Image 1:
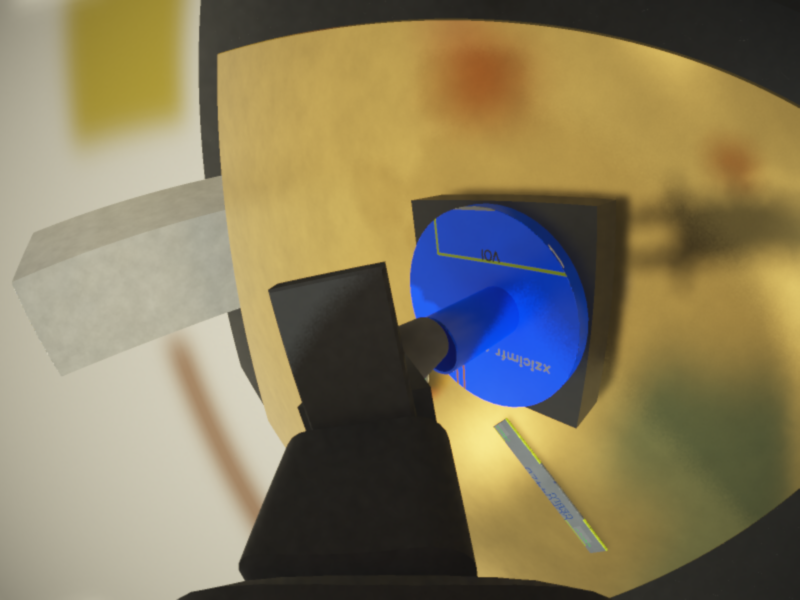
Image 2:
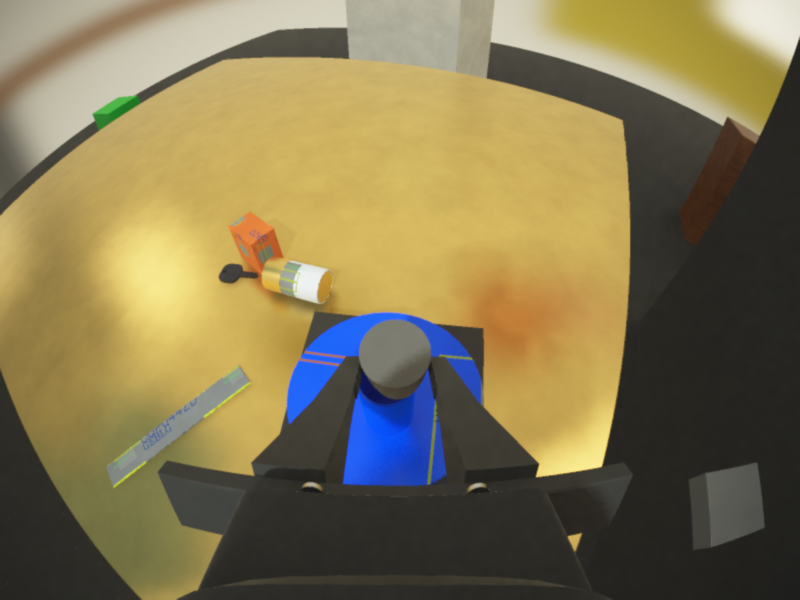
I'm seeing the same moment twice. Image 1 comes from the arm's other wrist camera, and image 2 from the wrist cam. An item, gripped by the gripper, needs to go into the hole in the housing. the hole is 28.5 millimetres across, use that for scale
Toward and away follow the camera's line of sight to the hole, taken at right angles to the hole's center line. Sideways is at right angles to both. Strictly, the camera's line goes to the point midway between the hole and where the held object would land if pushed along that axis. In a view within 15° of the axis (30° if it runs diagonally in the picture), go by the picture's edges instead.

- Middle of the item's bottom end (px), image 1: [428, 339]
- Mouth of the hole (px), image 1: [435, 346]
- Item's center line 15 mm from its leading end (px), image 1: [409, 352]
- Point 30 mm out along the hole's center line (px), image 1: [389, 371]
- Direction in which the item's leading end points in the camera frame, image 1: [0.63, -0.33, 0.70]
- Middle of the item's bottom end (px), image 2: [397, 376]
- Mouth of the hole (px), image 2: [385, 378]
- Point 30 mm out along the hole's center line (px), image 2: [383, 350]
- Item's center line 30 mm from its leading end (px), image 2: [395, 358]
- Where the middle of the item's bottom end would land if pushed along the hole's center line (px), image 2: [397, 380]
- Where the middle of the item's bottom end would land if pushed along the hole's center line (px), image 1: [434, 335]
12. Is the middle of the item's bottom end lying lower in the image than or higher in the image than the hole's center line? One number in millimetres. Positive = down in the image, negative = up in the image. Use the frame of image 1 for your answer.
-5
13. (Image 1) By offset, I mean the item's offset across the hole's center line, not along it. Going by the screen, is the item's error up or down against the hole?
The error is up on the screen.
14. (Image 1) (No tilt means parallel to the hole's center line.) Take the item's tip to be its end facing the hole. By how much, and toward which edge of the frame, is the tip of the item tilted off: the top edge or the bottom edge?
5° toward the top edge
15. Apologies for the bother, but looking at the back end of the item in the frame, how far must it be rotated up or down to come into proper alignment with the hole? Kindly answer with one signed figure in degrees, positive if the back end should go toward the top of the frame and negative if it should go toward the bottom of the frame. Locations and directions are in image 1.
+5°
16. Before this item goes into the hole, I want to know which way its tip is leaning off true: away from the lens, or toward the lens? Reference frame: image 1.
Away from the lens
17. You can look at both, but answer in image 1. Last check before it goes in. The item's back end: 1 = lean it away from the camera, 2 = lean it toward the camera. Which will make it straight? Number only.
1
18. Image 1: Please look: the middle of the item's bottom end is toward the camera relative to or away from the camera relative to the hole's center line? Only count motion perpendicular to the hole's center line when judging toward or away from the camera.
Toward
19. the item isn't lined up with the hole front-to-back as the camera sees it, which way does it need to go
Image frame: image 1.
back, away from the camera
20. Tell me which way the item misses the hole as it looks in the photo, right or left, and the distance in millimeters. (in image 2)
Right, 6 millimeters
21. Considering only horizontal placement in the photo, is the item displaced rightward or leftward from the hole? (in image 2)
It's displaced rightward.
